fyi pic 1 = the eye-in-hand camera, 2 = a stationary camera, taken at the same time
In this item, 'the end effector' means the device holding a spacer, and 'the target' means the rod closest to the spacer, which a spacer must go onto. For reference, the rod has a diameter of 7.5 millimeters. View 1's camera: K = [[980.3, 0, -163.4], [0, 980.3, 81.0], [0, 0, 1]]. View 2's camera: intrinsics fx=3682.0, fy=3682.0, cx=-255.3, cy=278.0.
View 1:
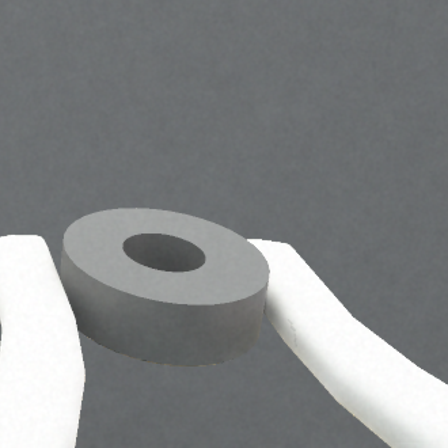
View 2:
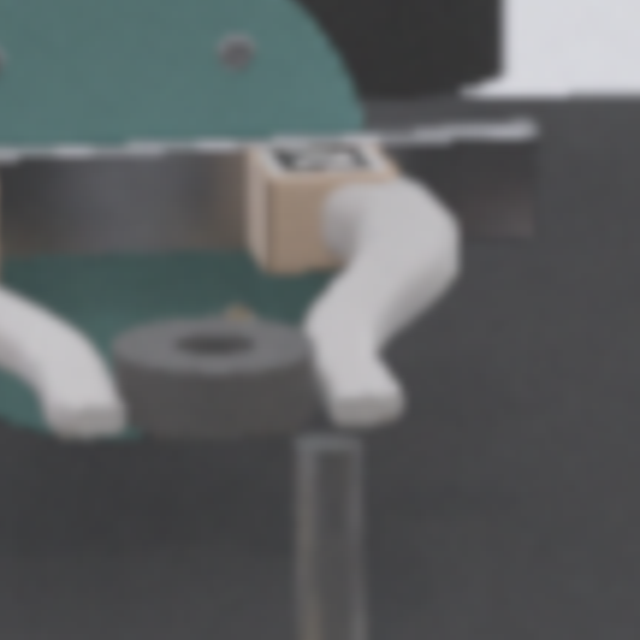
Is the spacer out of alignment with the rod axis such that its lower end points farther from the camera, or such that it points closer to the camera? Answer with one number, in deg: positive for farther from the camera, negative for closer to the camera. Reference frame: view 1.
-2.8
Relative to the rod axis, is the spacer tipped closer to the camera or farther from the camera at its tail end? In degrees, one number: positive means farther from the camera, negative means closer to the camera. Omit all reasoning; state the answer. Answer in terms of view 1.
2.8
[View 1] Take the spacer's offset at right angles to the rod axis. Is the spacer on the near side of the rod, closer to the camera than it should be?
No
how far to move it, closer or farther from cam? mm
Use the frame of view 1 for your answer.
closer, 5.5 mm
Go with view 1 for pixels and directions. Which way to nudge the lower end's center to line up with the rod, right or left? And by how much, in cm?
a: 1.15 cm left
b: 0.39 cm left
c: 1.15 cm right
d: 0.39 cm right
a
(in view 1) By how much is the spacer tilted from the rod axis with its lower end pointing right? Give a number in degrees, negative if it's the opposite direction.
1.6
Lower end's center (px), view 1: (155,310)
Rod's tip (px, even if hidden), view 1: (45,349)
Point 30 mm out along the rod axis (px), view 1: (75,115)
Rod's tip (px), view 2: (327,442)
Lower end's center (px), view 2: (215,411)
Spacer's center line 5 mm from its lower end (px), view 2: (214,368)
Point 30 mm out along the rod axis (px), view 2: (321,177)
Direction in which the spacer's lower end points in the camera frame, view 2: [0.04, 0.97, 0.24]
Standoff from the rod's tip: 0.47 cm
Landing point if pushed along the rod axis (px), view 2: (216,452)
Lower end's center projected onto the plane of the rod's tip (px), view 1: (150,343)
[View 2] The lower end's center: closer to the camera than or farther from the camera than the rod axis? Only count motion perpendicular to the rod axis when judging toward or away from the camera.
Closer
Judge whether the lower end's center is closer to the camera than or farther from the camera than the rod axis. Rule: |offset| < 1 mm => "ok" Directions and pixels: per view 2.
Closer
